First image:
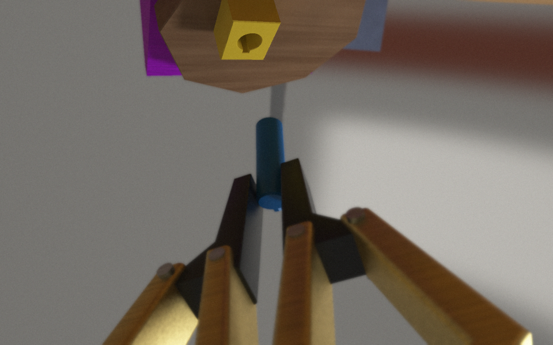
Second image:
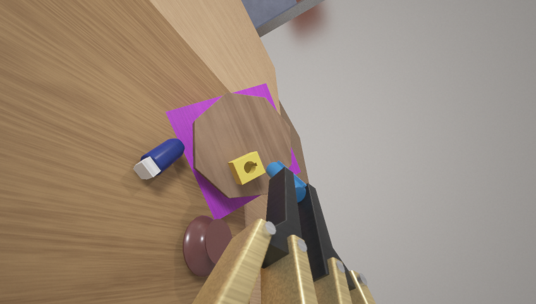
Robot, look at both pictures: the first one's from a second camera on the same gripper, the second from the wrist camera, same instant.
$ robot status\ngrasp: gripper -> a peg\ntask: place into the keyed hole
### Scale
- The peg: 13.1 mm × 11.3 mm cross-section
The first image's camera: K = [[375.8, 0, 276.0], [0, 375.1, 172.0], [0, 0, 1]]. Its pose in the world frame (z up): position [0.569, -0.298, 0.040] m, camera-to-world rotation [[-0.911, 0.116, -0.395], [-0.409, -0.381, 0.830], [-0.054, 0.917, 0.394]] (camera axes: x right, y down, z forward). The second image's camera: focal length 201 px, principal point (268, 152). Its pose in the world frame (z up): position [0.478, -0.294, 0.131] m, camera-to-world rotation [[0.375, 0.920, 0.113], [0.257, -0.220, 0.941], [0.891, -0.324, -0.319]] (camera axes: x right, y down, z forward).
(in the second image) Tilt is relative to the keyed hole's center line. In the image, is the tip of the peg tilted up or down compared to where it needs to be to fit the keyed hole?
up
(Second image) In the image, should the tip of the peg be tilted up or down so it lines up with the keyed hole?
down
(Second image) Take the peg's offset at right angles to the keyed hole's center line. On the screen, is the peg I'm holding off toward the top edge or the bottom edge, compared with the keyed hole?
bottom
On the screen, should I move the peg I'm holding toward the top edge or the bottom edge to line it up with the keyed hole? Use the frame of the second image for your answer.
top
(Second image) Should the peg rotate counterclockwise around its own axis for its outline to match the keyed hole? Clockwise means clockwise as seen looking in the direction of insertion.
no
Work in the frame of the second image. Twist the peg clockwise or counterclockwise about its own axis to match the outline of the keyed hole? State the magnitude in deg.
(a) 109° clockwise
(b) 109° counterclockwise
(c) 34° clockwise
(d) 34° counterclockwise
c
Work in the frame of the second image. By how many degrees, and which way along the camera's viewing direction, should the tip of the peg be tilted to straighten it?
6° toward the camera
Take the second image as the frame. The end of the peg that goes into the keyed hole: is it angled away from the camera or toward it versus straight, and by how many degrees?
Away from the camera, 6°
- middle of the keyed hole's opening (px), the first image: (249, 42)
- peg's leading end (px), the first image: (269, 125)
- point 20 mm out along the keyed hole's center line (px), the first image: (259, 79)
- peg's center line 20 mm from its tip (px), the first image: (270, 162)
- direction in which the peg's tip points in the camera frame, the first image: [-0.04, -0.79, 0.61]
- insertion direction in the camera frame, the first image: [-0.25, -0.92, 0.30]
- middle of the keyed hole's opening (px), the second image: (250, 167)
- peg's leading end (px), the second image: (273, 169)
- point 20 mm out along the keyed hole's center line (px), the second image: (259, 167)
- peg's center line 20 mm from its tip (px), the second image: (284, 180)
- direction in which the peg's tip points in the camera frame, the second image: [-0.33, -0.30, 0.90]
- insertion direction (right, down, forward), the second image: [-0.46, 0.08, 0.89]
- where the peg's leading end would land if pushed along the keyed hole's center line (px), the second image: (250, 169)
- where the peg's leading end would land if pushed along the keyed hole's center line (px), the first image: (246, 42)
